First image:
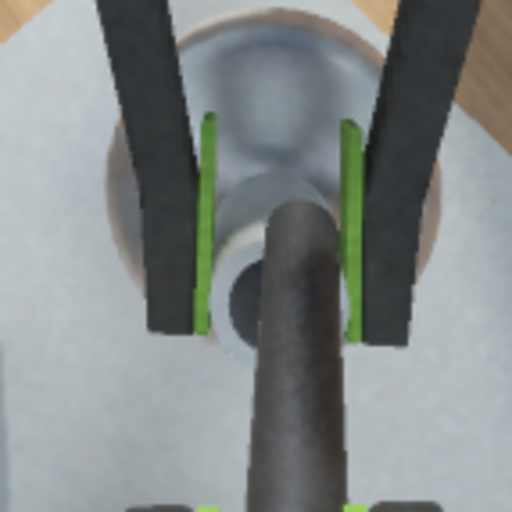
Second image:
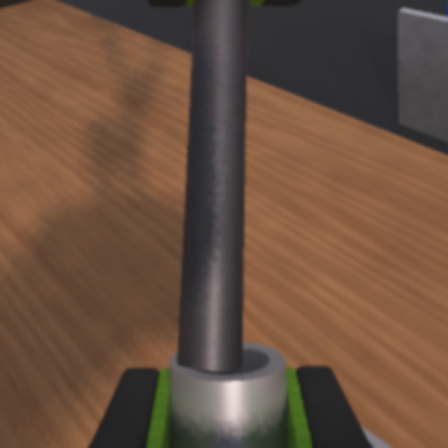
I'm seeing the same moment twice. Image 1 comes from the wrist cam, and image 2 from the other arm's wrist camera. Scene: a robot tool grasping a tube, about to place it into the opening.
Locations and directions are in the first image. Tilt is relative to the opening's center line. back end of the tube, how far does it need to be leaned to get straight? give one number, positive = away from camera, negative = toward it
-9.2°

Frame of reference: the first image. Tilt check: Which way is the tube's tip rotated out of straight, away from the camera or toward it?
The tip is rotated 9.2° toward the camera.

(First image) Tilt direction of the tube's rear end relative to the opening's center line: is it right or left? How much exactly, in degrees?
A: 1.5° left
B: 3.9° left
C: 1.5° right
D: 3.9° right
B

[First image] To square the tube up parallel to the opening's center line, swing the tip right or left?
left

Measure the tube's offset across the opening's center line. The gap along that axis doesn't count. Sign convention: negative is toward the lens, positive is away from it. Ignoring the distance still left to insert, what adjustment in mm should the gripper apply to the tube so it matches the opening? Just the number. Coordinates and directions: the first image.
12

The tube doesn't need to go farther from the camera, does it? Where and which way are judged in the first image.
Yes, it does.

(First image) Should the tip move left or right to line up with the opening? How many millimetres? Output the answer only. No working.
left, 4 mm

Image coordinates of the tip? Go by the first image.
(301, 233)

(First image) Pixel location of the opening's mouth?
(279, 306)

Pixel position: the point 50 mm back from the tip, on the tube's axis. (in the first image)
(297, 484)

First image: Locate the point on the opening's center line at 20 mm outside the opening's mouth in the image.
(283, 371)

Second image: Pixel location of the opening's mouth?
(227, 359)

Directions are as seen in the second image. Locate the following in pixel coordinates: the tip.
(209, 364)

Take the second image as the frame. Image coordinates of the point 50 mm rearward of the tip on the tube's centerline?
(219, 58)

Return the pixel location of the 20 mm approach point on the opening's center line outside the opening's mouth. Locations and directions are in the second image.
(224, 238)

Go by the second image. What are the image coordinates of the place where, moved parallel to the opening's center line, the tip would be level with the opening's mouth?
(210, 386)

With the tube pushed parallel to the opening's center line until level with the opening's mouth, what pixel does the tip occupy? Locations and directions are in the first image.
(300, 225)

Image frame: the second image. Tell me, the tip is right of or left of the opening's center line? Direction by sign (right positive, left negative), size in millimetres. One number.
-3
